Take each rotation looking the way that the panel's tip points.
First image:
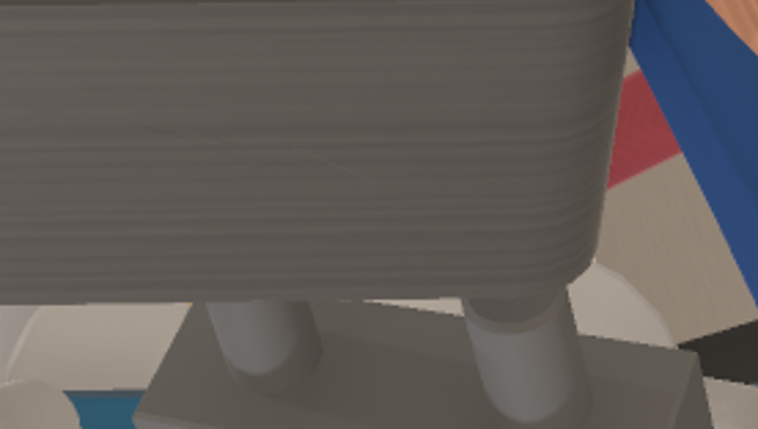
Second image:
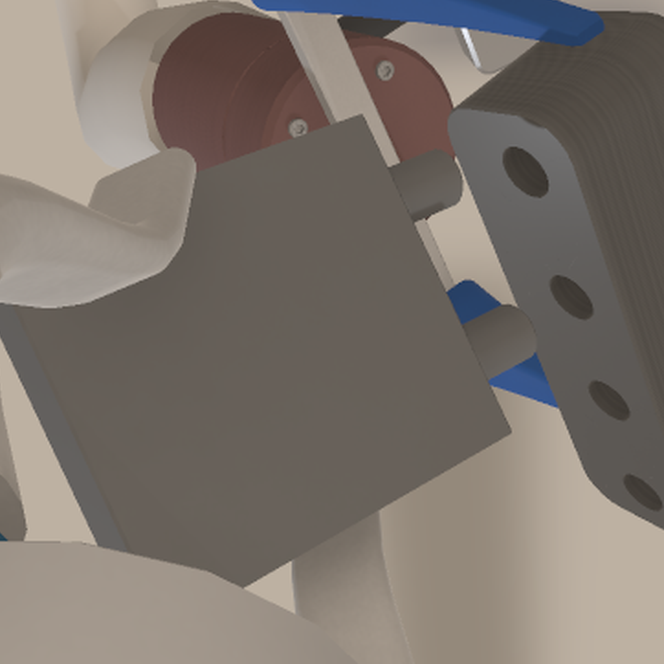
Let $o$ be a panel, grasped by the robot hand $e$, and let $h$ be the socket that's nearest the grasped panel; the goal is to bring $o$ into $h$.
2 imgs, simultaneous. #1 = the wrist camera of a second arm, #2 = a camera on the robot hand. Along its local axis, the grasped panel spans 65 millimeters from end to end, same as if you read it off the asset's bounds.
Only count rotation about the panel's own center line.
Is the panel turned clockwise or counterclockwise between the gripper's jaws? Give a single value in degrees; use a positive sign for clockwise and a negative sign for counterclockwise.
-29
